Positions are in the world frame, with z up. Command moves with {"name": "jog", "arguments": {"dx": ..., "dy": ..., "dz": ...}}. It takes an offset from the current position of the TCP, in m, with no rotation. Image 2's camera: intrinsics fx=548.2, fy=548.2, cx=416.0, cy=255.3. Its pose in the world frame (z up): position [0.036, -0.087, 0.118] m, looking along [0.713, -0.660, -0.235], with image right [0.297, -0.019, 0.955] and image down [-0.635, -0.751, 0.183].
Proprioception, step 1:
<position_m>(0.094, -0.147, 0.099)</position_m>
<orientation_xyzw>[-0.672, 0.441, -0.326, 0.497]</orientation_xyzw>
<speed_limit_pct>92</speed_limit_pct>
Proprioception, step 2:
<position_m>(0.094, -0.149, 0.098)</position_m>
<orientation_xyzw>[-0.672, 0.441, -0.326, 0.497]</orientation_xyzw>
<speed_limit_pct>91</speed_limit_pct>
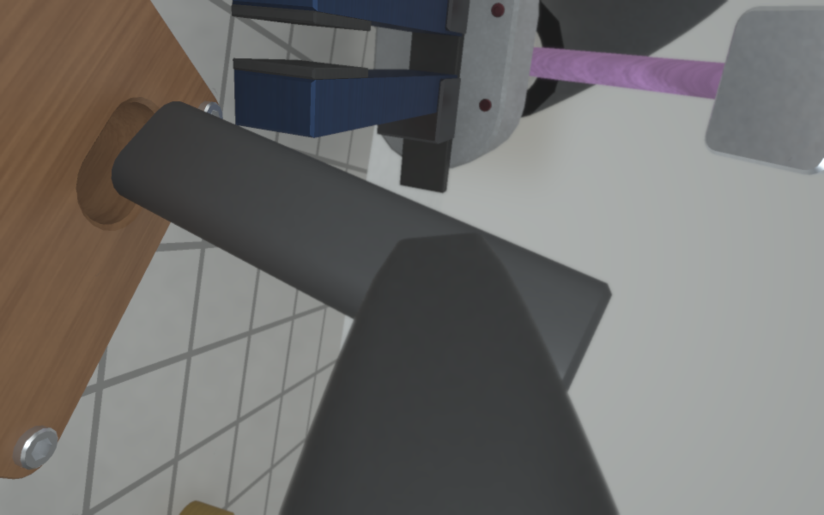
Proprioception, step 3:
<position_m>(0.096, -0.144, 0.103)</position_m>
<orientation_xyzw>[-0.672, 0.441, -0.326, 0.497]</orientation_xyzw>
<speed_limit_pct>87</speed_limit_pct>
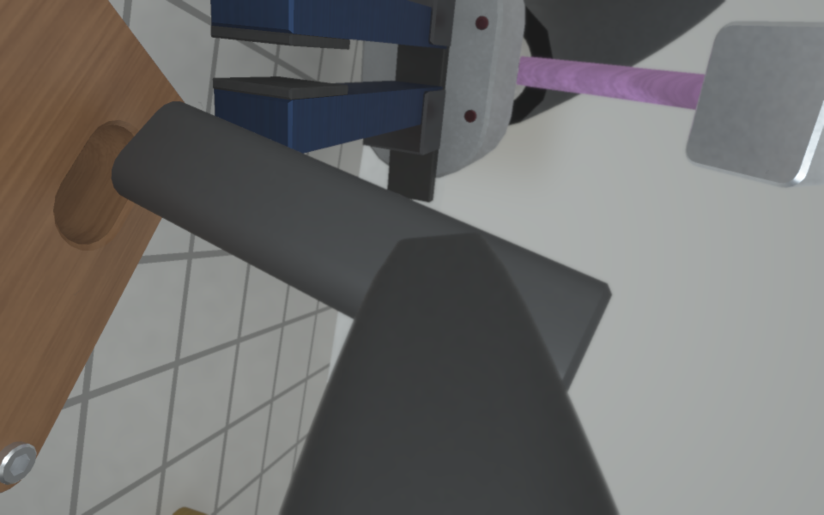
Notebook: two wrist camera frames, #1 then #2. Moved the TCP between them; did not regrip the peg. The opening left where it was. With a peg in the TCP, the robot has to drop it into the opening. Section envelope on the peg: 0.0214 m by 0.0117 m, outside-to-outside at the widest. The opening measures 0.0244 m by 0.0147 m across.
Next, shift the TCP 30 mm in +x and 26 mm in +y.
{"name": "jog", "arguments": {"dx": 0.030, "dy": 0.026, "dz": 0.000}}

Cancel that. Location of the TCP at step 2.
(0.094, -0.149, 0.098)
